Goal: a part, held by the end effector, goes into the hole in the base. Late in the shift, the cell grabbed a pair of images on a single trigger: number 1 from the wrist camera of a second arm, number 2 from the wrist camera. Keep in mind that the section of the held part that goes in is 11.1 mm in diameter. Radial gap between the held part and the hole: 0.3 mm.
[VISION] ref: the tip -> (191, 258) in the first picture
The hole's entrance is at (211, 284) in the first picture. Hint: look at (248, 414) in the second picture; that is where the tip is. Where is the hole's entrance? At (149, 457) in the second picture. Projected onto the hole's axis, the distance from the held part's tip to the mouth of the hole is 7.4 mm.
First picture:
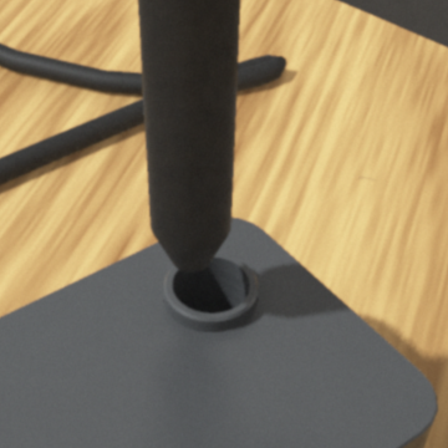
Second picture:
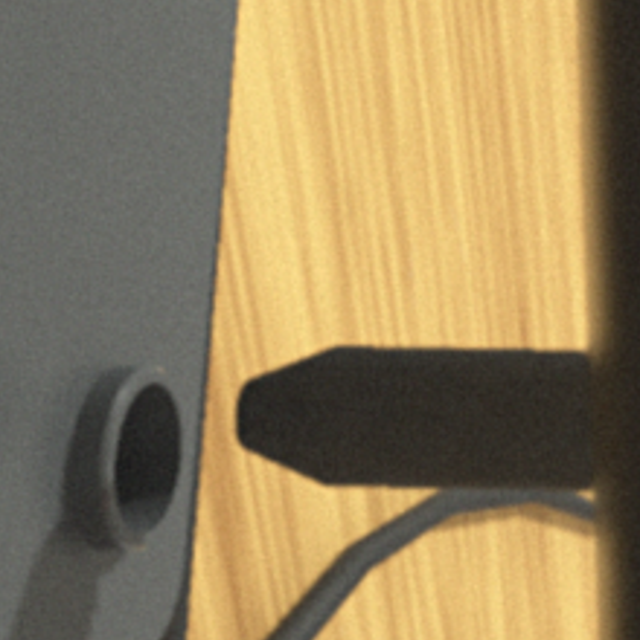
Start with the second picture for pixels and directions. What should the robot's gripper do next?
Shift the part 3.5 mm toward the bottom of the picture. Then guide it straight in.
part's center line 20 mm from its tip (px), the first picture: (190, 143)
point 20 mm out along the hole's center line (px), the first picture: (213, 180)
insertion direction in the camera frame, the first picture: [-0.06, 0.63, 0.77]
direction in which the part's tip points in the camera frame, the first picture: [-0.06, 0.63, 0.77]
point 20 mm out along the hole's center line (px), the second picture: (404, 462)
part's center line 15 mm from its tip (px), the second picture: (439, 417)
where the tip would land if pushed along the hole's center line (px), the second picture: (154, 412)
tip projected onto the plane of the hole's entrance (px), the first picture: (191, 293)

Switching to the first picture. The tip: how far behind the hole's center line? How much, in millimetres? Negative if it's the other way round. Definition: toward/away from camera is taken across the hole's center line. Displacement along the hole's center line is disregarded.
-2.0
